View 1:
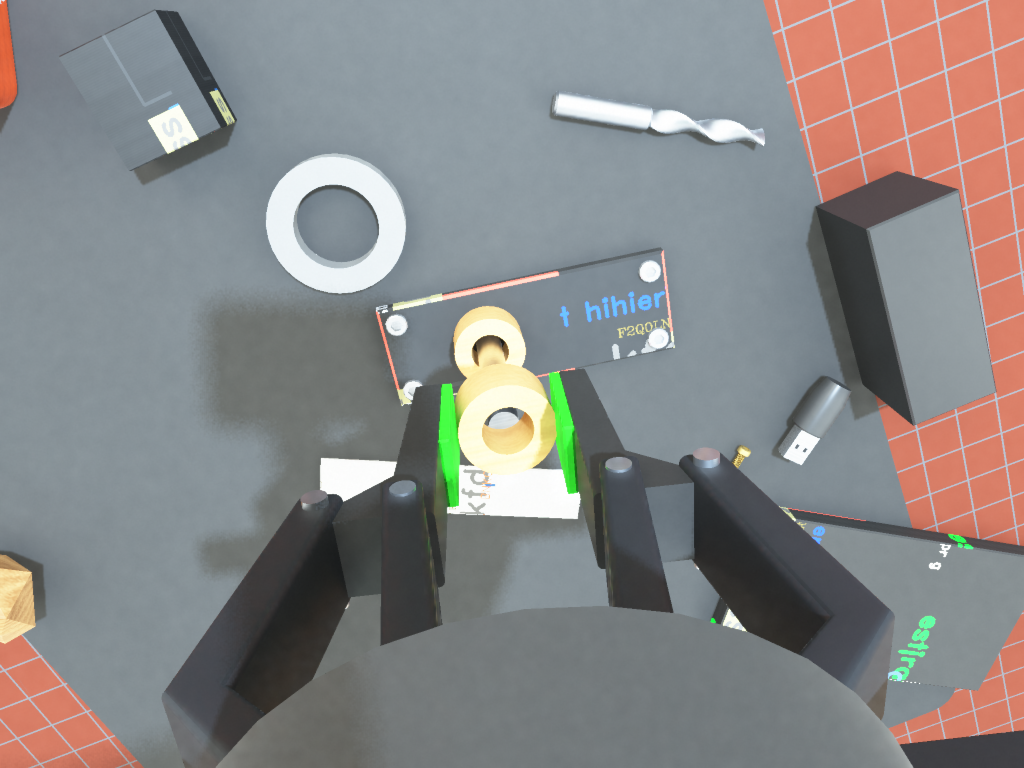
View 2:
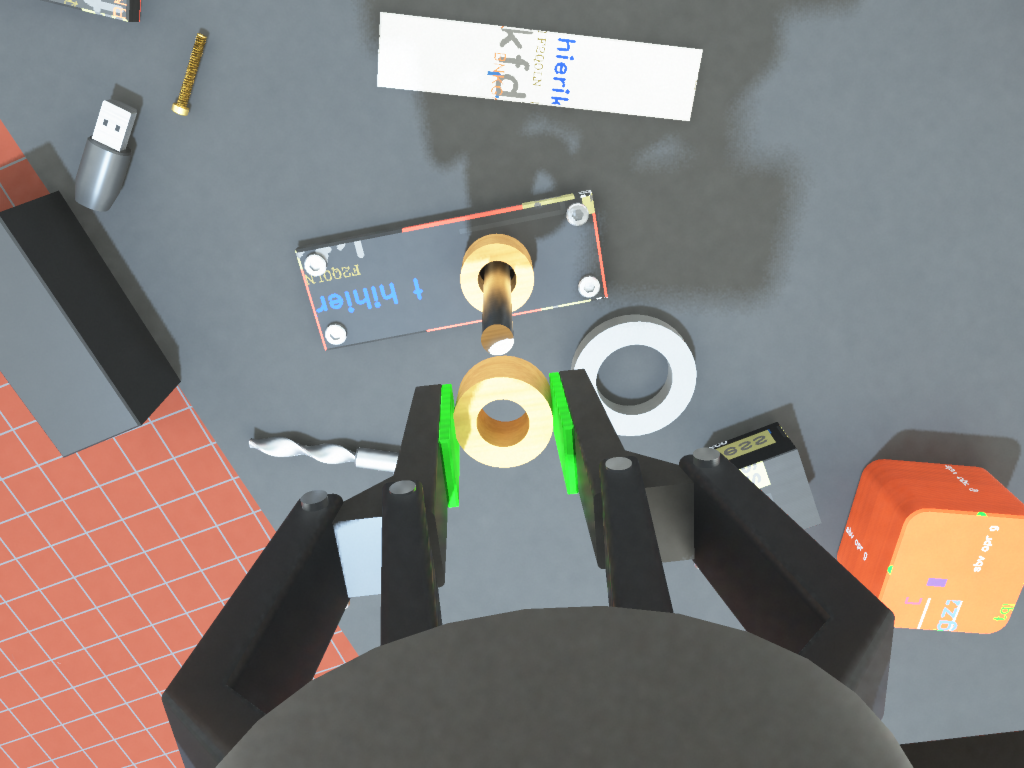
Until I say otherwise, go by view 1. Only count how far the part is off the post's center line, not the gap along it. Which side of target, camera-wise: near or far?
Near.
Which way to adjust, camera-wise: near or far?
Far.
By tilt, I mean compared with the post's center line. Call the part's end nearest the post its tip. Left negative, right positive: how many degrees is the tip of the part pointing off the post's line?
-2°
